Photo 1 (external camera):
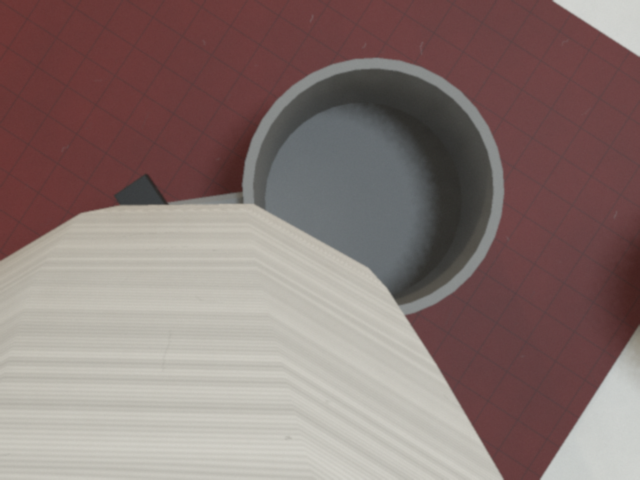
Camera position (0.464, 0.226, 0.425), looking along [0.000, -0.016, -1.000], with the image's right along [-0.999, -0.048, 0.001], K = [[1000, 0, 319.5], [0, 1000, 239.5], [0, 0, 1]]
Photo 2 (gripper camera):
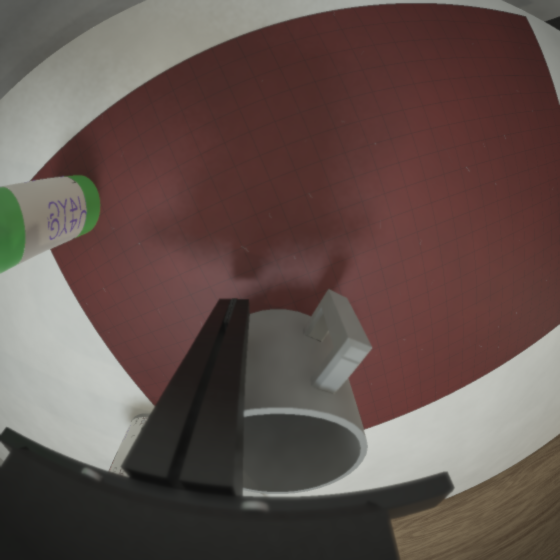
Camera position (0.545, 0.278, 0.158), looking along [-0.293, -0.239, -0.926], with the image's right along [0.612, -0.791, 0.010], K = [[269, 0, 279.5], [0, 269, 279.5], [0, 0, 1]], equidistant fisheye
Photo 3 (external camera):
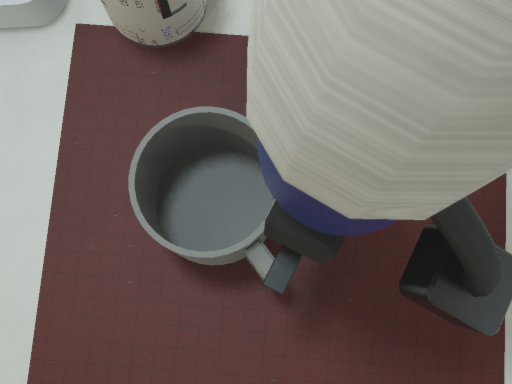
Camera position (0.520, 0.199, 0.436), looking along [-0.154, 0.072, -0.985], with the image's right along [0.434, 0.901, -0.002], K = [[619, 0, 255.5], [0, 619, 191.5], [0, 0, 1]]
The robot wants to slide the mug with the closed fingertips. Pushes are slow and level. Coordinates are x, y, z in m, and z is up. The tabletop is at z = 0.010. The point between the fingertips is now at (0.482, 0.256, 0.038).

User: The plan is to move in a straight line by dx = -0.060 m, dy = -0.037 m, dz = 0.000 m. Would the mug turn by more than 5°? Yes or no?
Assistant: Yes
